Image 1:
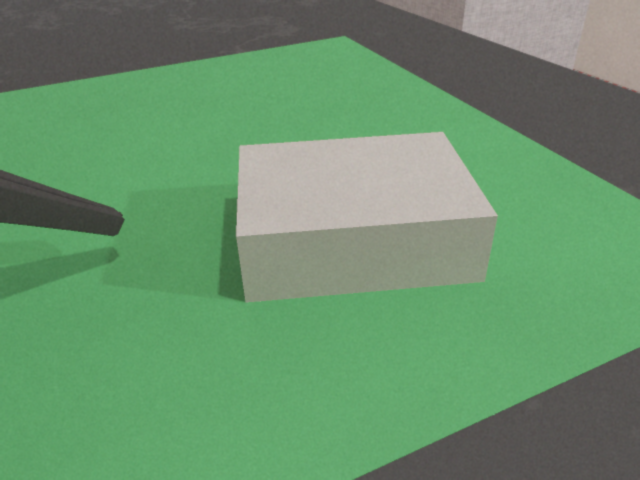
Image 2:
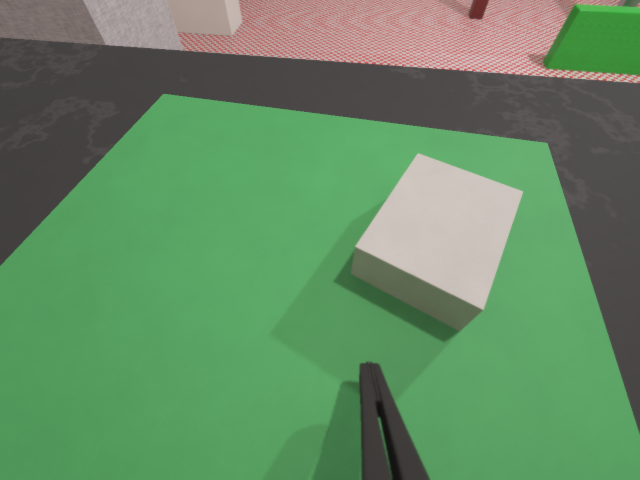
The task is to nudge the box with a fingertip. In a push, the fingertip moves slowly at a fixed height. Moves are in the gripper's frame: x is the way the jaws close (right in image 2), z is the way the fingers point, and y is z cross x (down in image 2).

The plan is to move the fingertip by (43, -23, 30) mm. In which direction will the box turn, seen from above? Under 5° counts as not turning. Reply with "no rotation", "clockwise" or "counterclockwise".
counterclockwise
